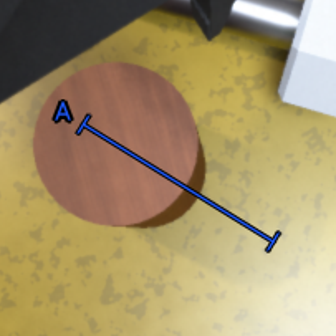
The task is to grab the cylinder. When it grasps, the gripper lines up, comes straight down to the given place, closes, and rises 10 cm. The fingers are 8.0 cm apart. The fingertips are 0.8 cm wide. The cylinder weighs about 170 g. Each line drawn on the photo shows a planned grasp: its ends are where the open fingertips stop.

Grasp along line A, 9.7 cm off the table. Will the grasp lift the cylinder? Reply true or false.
false
